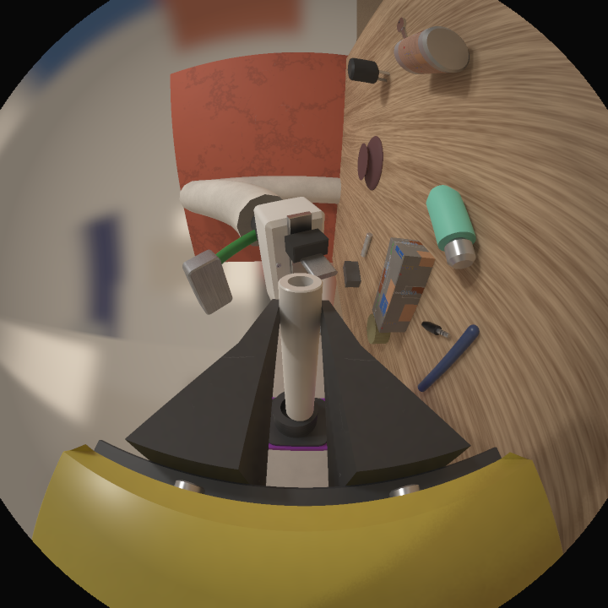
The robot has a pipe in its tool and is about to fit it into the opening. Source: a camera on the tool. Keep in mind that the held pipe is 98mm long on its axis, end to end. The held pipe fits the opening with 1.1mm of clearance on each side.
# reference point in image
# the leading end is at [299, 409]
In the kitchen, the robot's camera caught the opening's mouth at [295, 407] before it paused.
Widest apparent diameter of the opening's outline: 30 px
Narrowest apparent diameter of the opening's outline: 24 px
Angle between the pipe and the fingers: 90°

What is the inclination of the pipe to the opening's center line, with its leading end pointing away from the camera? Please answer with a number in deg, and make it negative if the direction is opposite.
0
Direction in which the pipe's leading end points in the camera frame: [-0.02, 0.86, 0.51]
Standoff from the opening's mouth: 1 mm

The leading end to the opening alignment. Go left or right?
Left

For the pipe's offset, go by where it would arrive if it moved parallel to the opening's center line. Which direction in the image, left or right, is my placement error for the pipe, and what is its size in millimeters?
Right, 3 mm
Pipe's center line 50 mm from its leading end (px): [300, 361]
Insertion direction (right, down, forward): [-0.02, 0.86, 0.51]

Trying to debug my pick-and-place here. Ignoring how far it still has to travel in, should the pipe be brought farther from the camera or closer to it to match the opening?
Farther

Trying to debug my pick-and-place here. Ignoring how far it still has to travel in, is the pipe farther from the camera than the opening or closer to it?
Closer
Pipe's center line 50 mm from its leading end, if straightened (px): [300, 361]
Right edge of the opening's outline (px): [310, 407]
